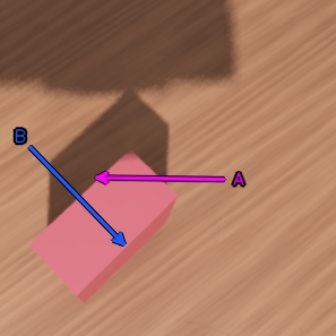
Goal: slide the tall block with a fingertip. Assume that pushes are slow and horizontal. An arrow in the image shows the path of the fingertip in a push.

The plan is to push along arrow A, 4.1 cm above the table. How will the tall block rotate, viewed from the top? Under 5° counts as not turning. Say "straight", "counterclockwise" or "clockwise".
counterclockwise

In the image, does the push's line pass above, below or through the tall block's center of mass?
Above it

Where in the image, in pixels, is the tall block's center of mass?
(105, 232)

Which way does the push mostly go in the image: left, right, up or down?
left

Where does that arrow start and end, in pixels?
From (223, 179) to (97, 177)
